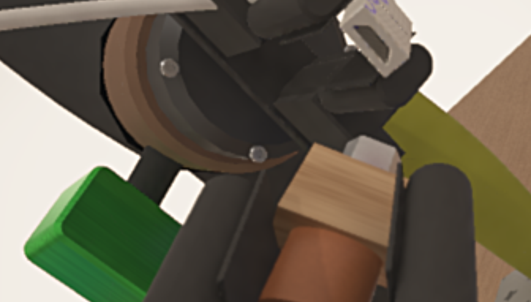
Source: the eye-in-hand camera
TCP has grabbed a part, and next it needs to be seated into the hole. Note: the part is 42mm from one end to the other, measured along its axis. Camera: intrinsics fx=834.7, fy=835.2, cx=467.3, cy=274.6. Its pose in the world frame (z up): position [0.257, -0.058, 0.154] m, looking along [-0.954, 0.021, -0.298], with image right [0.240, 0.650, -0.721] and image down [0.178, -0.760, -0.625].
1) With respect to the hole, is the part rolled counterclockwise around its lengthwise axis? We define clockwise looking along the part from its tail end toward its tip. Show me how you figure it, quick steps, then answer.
Across its tip, its midline runs from [352, 137] to [402, 157]
Matched to the hole, that would run from [359, 128] to [394, 165]
So it's rolled about 30° counterclockwise
Answer: Yes
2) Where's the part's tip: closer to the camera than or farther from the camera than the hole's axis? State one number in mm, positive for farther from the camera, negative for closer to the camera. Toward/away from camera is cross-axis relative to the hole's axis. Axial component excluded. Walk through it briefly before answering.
Tip at [377, 147], hole at [374, 42]
Gap along the axis ≈ 42.7 mm
Pushed straight in, it lands at [391, 59]
Its miss has a component of 12.9 px farther from the camera
Scale that way ≈ 4.65 px/mm
Offset = 12.9 / 4.65 = 2.8 mm
Answer: 2.8
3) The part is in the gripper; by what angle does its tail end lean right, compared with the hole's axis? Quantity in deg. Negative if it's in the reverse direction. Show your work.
Tip at [377, 147]
30 mm back along its center line: [331, 262]
If it were straight, that would be at [361, 241]
The difference has a component of 25.3 px left
At about 7.25 px/mm, that's 25.3 / 7.25 = 3.5 mm
Its tail end leans asin(3.5 / 30) = 7° that way, so its tip points right
Answer: -7
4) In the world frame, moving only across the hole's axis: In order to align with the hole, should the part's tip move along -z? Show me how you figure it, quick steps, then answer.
Move right ≈ -4.1 mm, along [0.12, 0.49, -0.86]
Move farther from the camera ≈ -2.8 mm, along [-0.43, -0.76, -0.49]
z: -4.1 × -0.86 + -2.8 × -0.49 = 4.9 mm
Answer: No
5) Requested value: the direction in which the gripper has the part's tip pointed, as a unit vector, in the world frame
[-0.80, 0.60, 0.09]
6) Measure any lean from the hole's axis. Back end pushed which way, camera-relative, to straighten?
Toward the camera.
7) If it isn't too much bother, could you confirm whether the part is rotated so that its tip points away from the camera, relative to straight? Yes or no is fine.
No
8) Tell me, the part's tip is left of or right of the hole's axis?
Right
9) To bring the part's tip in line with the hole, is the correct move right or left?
Left
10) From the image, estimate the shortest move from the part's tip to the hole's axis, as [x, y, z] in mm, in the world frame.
[0.7, 0.1, 4.9]
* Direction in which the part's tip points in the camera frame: [0.13, -0.65, 0.75]
